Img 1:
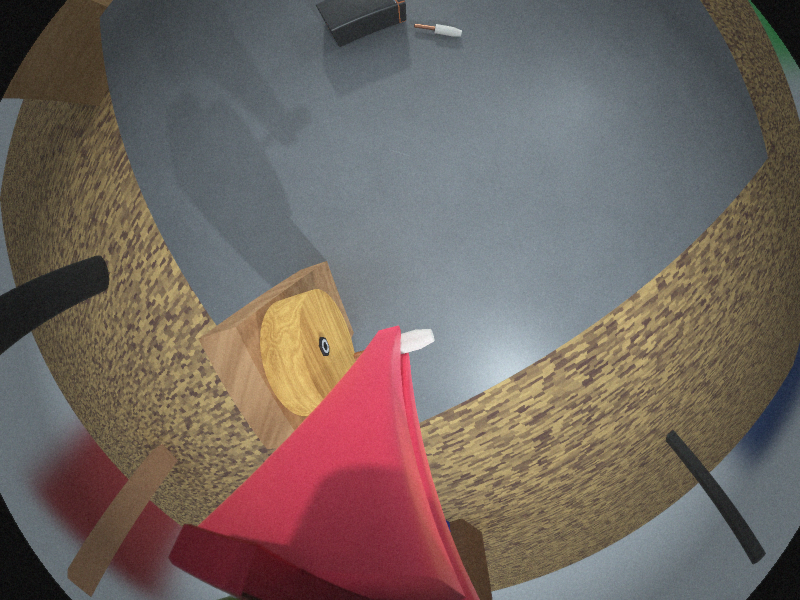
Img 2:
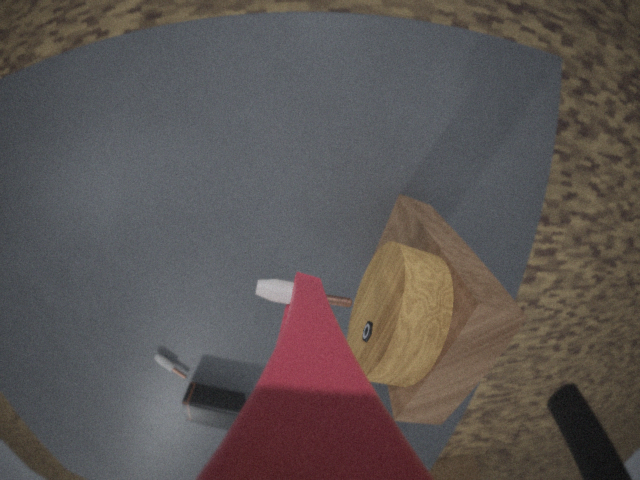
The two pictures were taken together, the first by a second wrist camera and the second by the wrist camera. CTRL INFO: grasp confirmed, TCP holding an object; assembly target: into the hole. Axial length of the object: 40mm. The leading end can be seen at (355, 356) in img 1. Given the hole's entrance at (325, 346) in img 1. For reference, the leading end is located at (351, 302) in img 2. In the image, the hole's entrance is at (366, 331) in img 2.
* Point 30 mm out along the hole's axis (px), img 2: (301, 314)
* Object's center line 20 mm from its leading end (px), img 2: (305, 295)

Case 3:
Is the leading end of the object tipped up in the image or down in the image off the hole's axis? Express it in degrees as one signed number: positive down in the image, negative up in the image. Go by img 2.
-6
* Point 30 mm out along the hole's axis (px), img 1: (383, 331)
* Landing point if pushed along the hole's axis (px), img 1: (335, 361)

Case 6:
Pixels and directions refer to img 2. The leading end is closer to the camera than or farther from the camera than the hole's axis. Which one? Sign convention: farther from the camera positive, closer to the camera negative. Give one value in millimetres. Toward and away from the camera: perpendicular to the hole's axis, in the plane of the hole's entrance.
-4

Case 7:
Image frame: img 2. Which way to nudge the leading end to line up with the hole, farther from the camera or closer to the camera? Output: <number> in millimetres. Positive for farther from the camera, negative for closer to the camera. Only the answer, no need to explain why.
4
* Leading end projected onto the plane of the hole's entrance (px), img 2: (374, 309)
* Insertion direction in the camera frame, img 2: [0.95, 0.29, 0.11]

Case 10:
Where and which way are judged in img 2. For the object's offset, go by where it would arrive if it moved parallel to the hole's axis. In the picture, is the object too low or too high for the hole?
It's too high in the picture.

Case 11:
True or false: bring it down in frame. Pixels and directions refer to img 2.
True
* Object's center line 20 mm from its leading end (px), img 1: (391, 346)
